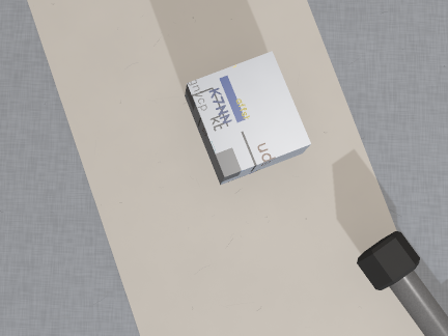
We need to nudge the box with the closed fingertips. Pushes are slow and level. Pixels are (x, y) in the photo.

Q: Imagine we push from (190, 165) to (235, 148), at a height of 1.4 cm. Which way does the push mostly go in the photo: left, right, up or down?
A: right

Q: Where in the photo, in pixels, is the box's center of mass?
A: (245, 119)

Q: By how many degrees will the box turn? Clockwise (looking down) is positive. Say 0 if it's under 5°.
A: -16
